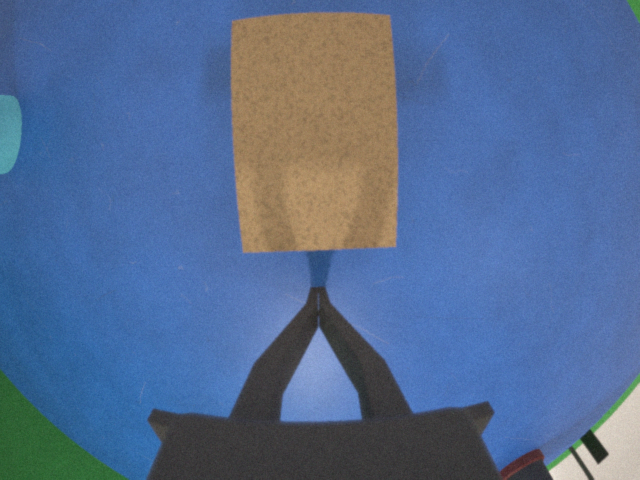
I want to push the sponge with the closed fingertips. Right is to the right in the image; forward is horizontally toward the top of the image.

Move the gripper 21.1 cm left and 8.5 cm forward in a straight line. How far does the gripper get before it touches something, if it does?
All the way
